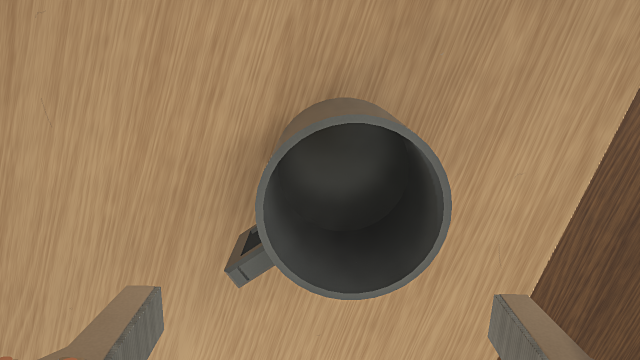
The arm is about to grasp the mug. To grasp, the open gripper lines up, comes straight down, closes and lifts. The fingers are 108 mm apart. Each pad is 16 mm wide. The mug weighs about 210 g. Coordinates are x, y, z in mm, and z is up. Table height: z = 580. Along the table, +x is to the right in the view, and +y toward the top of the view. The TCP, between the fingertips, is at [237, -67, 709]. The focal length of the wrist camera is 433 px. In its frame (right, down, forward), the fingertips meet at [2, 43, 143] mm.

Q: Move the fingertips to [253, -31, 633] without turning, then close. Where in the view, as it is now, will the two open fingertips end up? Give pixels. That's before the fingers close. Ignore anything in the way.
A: [245, 150] and [471, 156]

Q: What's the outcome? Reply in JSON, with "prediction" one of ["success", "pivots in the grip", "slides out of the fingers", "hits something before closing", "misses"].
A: {"prediction": "success"}

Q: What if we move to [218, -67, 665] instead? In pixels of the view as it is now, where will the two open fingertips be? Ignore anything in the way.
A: [155, 249] and [407, 255]

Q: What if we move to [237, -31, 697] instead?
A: [165, 190] and [487, 198]
